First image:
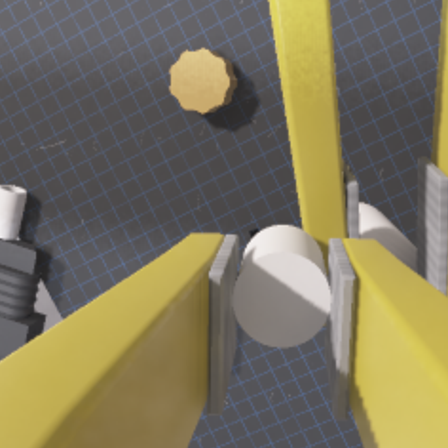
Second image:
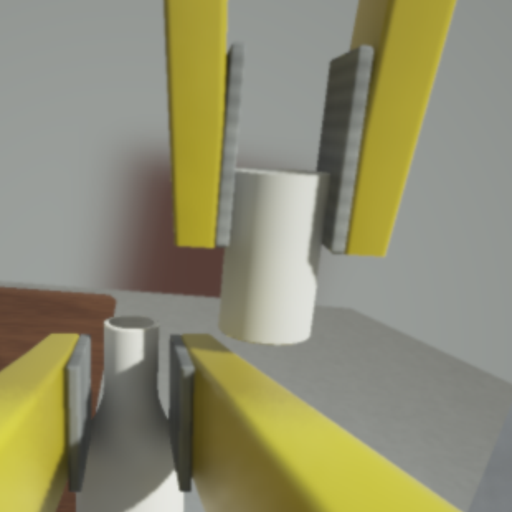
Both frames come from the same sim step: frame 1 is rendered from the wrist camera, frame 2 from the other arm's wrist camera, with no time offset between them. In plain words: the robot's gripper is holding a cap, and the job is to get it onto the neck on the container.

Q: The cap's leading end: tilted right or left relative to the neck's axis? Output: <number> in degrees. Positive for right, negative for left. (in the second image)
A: -1.7
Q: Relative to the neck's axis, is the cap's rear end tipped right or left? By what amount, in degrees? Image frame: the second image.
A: 1.7° right
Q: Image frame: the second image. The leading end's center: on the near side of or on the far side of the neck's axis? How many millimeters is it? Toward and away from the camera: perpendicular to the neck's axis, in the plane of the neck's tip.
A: 9.2 mm to the near side
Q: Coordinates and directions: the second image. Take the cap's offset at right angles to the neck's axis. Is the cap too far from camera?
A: No
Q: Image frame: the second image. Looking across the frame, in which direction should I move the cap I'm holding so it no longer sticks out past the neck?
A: To the left.
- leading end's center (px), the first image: [283, 264]
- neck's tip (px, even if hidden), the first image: [400, 311]
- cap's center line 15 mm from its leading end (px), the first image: [282, 282]
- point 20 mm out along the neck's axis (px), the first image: [418, 340]
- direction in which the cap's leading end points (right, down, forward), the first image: [0.00, -0.21, 0.98]
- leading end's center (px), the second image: [263, 331]
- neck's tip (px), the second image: [131, 322]
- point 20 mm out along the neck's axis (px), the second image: [132, 221]
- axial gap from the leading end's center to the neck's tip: 2.0 mm
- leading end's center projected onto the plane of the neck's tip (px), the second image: [262, 341]
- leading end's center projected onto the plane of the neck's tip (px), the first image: [282, 262]
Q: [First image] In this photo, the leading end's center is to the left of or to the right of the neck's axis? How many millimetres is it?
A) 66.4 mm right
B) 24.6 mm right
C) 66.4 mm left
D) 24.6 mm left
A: D
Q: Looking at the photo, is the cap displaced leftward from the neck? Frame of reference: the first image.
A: Yes
